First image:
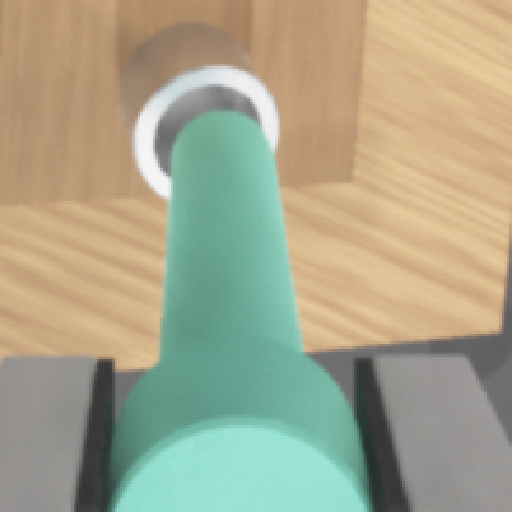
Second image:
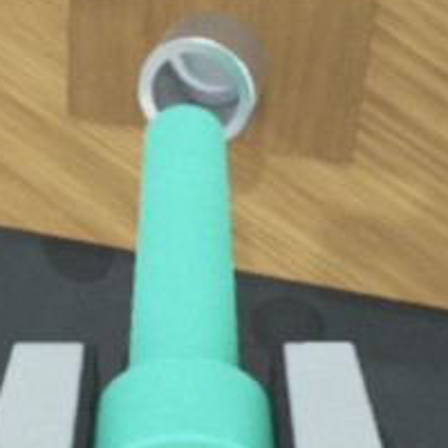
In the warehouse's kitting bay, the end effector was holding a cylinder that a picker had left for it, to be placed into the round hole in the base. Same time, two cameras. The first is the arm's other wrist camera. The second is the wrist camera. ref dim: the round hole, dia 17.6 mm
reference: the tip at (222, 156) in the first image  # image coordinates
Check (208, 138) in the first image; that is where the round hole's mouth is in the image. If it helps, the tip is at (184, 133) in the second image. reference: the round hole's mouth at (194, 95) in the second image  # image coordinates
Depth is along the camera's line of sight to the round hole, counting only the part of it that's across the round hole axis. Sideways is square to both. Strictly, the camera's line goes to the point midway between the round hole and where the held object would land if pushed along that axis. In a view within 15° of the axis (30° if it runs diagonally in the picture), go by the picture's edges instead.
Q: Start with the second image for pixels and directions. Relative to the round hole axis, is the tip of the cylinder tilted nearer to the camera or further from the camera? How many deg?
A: 2 degrees nearer

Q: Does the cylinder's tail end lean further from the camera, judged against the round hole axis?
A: yes

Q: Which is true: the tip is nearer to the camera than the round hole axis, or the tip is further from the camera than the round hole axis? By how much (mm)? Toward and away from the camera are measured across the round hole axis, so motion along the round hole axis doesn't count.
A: 2.7 mm further

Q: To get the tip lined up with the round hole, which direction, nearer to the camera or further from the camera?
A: nearer

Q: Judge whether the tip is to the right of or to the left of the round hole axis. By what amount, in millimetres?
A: 1.8 mm right

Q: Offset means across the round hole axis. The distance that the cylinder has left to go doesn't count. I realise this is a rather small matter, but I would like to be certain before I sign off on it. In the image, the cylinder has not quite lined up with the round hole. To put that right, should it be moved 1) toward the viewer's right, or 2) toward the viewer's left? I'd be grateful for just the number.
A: 2
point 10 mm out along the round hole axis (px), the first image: (224, 173)
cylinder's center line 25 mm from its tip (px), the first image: (226, 239)
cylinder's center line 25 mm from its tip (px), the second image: (184, 219)
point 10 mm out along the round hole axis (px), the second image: (183, 116)
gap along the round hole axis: 10.7 mm
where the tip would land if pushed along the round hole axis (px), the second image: (197, 110)
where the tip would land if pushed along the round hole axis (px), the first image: (205, 118)

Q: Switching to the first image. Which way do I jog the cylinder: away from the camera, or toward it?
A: away

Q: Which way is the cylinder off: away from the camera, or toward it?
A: toward
